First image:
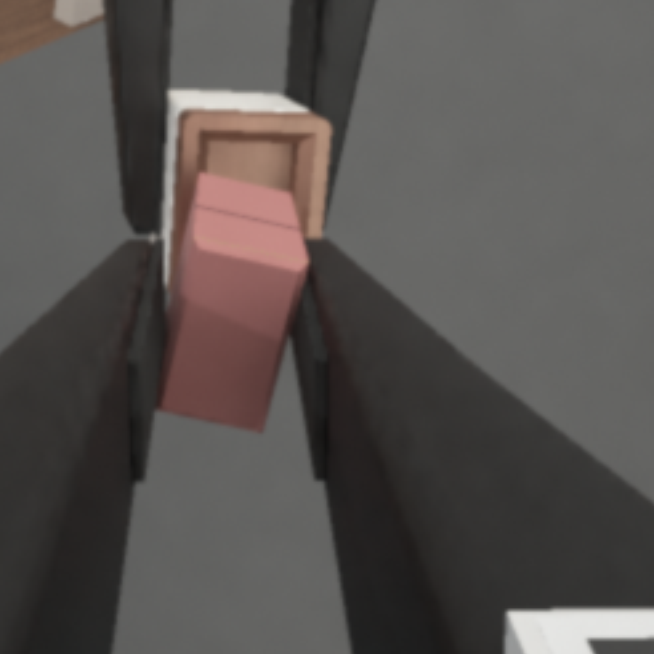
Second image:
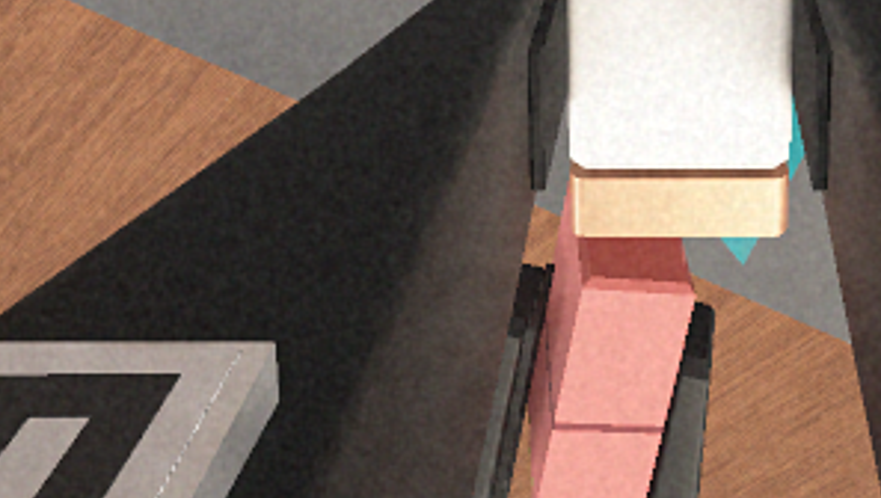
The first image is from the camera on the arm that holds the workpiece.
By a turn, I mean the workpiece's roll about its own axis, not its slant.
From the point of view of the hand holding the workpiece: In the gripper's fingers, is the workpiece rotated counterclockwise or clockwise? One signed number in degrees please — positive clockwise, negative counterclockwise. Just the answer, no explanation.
+14
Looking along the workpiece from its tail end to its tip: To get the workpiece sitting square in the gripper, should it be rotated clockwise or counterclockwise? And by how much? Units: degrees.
counterclockwise, 14°
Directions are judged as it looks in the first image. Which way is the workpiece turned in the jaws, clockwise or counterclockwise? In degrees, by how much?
clockwise, 14°
